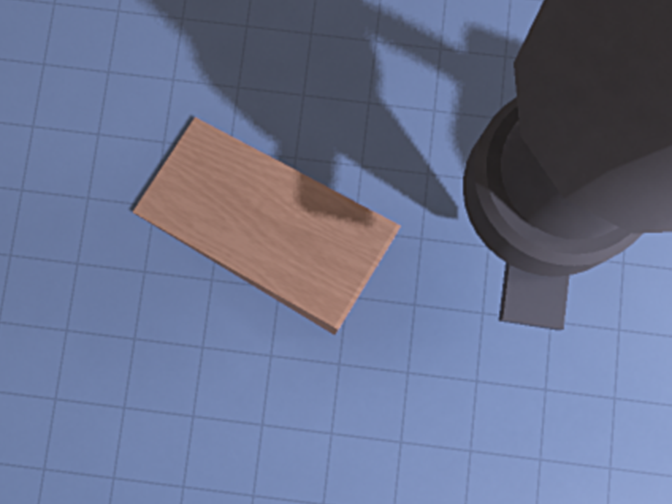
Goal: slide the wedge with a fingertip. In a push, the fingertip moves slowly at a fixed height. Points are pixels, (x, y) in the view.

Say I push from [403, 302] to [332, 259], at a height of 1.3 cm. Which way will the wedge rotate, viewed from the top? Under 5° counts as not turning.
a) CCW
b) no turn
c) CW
b
